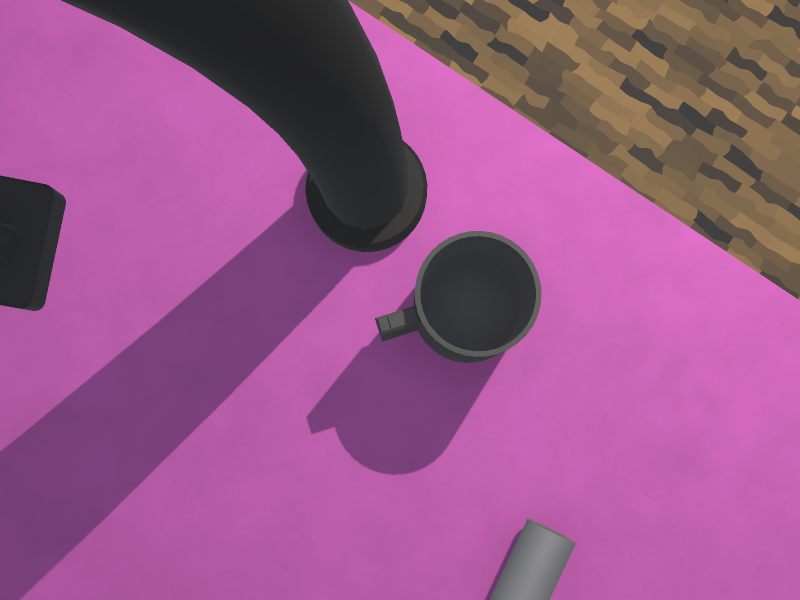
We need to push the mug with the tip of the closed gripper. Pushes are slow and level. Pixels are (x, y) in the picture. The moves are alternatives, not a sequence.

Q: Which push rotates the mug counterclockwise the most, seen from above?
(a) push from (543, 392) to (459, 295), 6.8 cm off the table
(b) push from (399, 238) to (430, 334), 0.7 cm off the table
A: (b)

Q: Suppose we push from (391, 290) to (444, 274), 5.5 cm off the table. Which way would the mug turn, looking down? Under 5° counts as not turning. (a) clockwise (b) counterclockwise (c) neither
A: a

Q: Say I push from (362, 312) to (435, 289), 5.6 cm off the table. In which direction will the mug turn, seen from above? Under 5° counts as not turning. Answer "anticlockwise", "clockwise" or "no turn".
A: clockwise

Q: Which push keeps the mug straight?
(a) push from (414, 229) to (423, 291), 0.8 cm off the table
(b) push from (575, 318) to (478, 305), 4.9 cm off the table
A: (b)
